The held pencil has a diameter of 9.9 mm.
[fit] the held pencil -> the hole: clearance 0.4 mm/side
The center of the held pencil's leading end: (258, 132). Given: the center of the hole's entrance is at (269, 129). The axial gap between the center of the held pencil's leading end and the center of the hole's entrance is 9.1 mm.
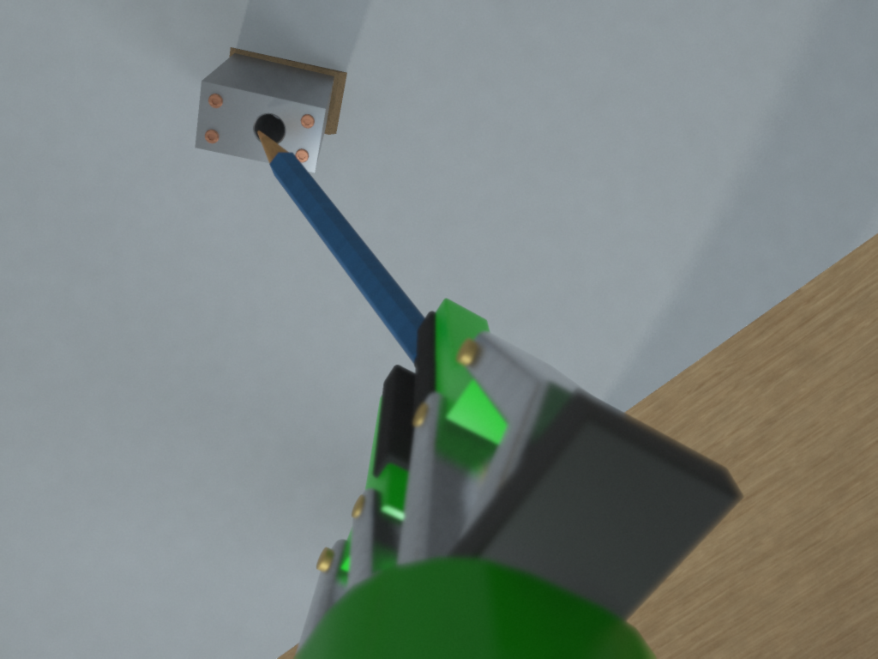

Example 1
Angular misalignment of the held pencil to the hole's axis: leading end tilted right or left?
left
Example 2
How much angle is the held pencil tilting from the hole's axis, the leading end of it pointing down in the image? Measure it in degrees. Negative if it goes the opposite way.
-16
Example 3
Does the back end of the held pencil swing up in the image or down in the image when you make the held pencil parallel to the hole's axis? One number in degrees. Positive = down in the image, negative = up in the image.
-16
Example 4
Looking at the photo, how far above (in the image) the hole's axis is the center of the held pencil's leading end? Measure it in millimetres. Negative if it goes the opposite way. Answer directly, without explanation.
+1
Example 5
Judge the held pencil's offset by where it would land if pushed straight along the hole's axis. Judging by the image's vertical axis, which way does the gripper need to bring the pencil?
Down
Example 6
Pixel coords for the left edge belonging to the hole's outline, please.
(254, 129)
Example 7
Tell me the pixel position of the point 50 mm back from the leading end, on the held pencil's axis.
(318, 210)
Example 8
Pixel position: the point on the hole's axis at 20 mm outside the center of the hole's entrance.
(262, 143)
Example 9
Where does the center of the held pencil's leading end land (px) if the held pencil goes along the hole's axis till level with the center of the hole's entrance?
(262, 126)
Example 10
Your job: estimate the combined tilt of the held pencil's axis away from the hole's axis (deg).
32°
